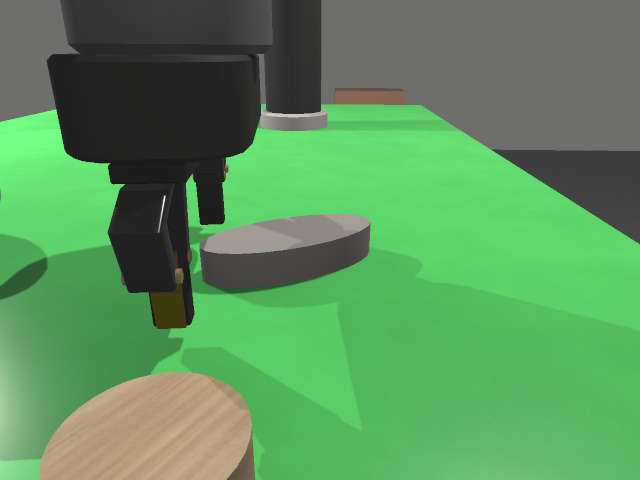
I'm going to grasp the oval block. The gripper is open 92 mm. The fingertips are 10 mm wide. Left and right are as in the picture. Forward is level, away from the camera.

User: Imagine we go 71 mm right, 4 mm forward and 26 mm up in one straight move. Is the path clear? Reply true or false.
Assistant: true
